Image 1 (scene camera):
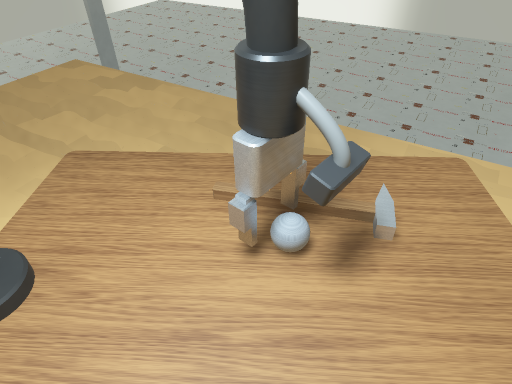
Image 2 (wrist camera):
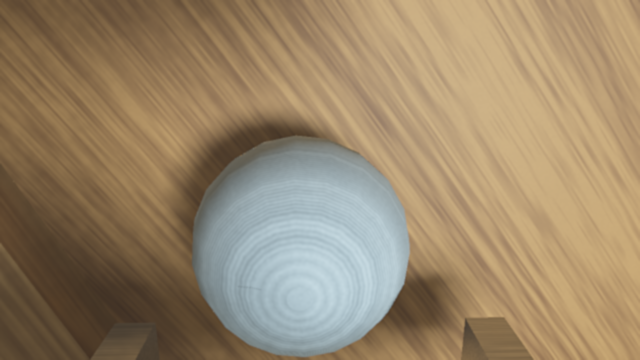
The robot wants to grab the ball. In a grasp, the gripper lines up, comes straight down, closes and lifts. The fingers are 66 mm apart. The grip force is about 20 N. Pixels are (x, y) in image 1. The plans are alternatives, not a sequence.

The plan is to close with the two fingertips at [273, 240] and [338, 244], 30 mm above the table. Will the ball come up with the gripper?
No

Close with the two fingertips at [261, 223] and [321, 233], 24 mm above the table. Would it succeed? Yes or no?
Yes

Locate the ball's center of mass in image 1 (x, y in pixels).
[290, 232]

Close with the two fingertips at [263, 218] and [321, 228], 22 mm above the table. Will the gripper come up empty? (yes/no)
no

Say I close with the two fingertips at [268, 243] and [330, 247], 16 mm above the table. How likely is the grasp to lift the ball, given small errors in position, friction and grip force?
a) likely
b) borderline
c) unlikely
b

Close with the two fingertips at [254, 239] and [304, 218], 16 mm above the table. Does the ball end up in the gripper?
Yes.
